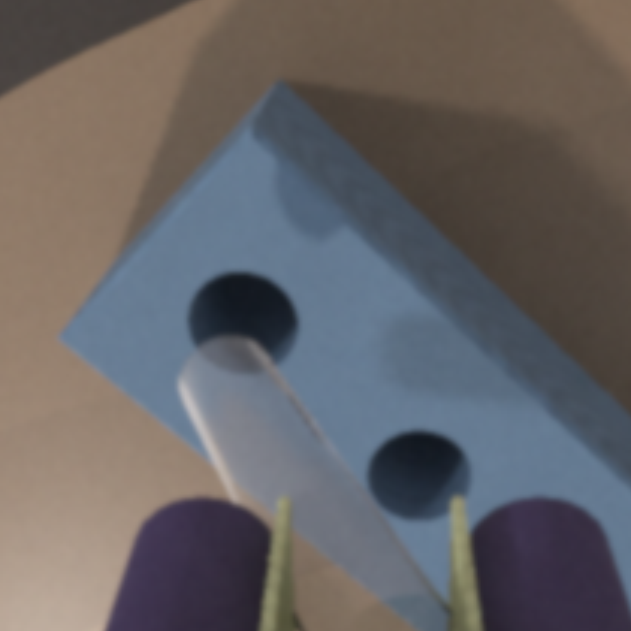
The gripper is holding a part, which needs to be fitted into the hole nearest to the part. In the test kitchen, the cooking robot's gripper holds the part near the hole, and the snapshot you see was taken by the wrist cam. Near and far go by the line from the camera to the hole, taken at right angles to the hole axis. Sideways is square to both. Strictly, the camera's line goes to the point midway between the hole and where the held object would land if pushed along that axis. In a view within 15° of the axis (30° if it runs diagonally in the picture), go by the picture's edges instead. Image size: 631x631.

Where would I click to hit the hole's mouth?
(243, 324)
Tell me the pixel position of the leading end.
(224, 376)
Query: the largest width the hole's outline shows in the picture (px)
112 px
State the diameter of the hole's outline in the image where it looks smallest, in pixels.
101 px
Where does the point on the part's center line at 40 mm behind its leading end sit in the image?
(363, 606)
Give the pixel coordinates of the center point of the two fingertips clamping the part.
(371, 612)
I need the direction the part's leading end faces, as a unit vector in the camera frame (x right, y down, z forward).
[-0.34, -0.39, 0.85]
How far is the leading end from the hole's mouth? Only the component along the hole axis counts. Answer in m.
0.0131 m
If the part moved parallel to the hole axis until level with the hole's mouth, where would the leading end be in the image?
(243, 325)
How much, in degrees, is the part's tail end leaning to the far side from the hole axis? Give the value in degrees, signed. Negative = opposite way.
-9
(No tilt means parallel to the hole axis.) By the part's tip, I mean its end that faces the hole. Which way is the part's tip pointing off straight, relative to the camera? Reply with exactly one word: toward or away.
away
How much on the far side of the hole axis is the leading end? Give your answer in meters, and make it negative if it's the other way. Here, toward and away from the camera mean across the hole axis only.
+0.0001
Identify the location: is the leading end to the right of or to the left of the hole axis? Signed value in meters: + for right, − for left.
+0.0001
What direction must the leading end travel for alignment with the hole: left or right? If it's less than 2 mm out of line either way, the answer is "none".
none
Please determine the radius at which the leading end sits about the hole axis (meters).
0.0001 m
